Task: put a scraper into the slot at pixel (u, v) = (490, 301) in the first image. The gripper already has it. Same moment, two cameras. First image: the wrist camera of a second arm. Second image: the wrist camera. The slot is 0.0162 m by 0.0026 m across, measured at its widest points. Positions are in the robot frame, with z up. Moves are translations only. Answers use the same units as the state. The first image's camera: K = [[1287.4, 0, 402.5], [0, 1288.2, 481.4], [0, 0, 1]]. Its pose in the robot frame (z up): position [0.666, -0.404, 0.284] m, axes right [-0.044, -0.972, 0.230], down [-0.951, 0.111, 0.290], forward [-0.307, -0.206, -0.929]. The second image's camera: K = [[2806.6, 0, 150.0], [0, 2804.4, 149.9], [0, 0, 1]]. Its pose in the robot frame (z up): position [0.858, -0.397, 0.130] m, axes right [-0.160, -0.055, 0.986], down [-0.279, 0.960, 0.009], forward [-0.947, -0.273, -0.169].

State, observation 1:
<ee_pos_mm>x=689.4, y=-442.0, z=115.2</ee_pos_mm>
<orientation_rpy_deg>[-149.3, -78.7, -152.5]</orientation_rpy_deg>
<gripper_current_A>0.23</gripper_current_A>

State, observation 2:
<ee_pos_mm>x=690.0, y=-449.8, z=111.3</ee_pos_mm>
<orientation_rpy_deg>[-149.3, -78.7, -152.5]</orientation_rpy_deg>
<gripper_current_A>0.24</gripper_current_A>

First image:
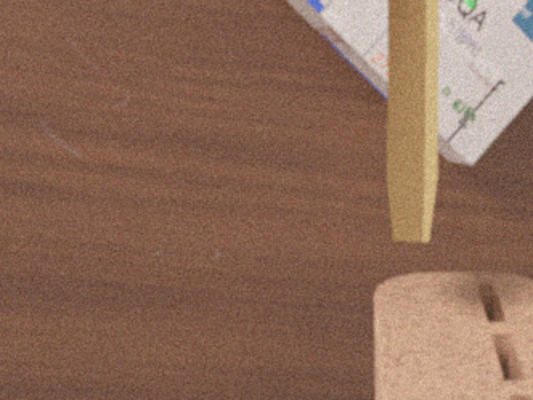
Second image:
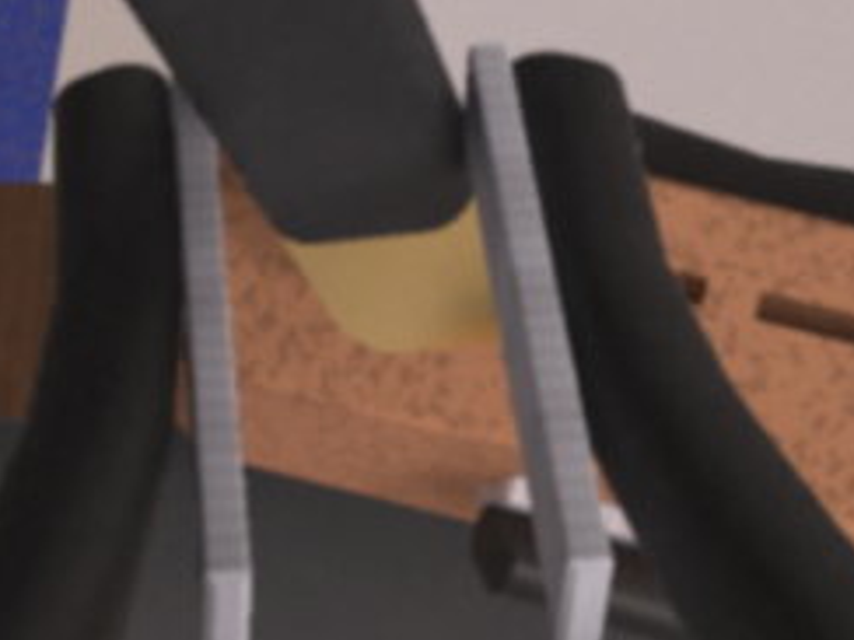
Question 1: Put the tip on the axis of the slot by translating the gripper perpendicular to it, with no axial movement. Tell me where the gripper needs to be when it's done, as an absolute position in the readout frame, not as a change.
x=691.1, y=-463.2, z=105.1

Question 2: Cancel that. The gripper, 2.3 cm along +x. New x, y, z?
x=713.0, y=-449.8, z=111.3
